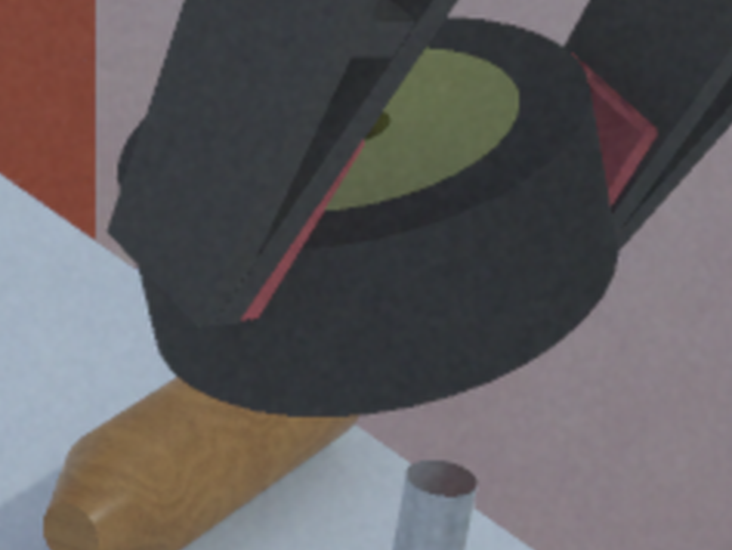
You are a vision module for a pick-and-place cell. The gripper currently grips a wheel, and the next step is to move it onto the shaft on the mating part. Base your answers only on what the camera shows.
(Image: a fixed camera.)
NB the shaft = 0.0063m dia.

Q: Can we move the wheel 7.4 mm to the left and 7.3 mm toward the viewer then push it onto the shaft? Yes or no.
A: No. That move goes the wrong way. Swing the wheel's back end 19 degrees to the right and 5 degrees away from the viewer, pivoting on its leading end. Shift the wheel 7.4 mm to the right and 7.3 mm toward the viewer. Then push it straight on.
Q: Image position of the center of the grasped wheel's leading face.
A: [387, 291]
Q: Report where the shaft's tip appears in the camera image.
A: [441, 478]
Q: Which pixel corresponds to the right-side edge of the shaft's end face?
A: [477, 484]
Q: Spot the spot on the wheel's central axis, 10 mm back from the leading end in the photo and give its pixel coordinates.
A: [366, 191]
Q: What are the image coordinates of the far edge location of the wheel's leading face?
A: [403, 178]
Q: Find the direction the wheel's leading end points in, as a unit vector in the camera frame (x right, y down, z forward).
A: [0.16, 0.91, 0.38]
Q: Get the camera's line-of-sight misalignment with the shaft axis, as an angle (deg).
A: 61 degrees
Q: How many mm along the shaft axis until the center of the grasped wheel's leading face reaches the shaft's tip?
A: 13.1 mm
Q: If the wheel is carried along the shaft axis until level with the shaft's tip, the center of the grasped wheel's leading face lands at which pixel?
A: [364, 423]
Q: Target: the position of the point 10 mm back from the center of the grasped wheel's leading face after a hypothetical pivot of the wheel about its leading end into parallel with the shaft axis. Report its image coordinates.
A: [405, 188]
